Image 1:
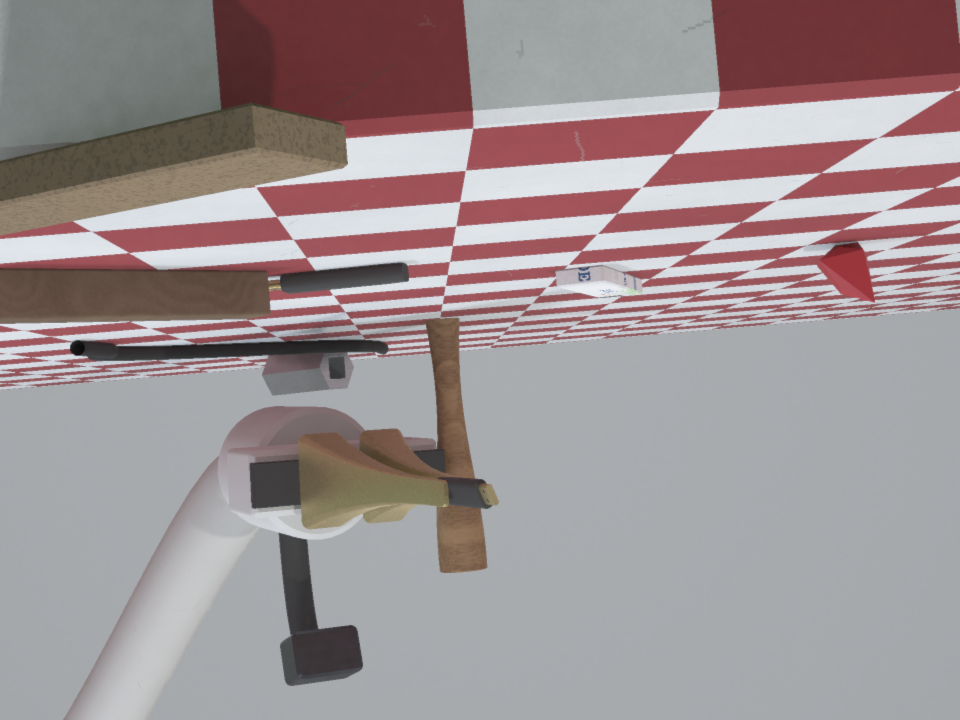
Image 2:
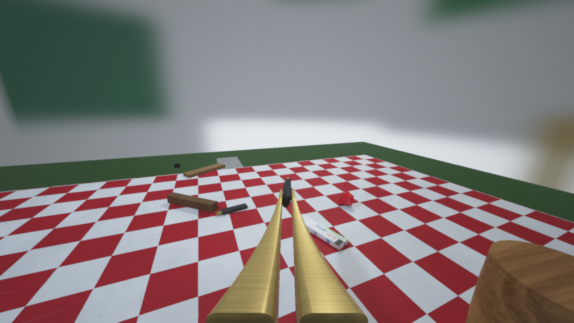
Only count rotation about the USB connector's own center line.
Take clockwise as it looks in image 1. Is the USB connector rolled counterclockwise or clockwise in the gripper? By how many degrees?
counterclockwise, 23°
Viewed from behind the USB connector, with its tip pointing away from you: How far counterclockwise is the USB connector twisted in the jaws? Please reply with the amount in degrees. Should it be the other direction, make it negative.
-23
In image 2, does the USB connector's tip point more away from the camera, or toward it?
away
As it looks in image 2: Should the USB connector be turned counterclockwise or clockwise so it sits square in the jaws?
counterclockwise
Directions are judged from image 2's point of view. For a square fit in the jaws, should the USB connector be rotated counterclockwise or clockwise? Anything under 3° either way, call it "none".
counterclockwise
